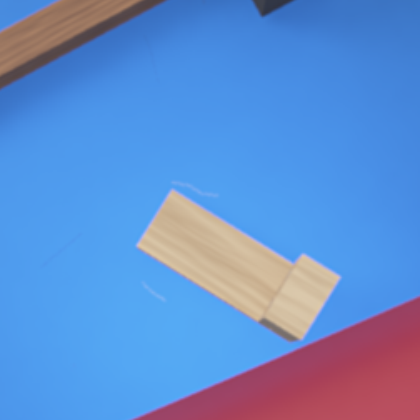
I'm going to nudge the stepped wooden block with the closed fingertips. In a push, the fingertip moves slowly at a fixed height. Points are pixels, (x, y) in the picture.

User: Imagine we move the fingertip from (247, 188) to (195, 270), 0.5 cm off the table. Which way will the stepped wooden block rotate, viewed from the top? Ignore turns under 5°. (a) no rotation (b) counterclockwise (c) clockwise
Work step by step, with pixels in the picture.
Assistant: In the picture, it goes mostly down.
The center of mass is at (259, 280).
The push's line passes left of the center of mass.
Pushing down, left of the center of mass, turns it counterclockwise.
Answer: b
